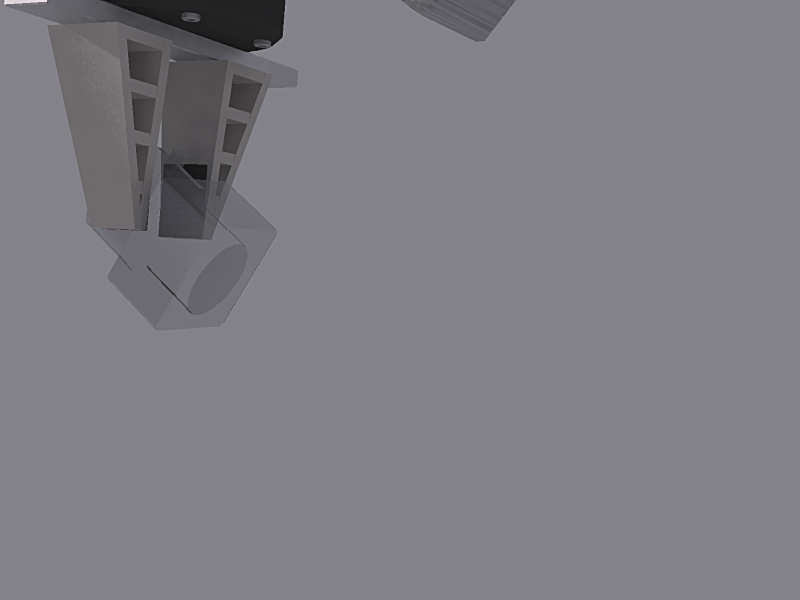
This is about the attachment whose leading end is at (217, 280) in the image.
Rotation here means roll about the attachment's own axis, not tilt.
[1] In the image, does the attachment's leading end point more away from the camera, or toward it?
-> Toward
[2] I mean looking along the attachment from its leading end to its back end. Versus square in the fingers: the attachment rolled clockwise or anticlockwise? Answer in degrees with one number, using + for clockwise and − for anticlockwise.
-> -6
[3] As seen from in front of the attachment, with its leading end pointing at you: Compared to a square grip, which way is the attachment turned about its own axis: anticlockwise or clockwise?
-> Anticlockwise
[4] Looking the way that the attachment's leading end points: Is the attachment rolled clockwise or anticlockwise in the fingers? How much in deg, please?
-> Clockwise, 6 deg
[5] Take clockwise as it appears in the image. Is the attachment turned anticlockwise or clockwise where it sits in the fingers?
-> Anticlockwise
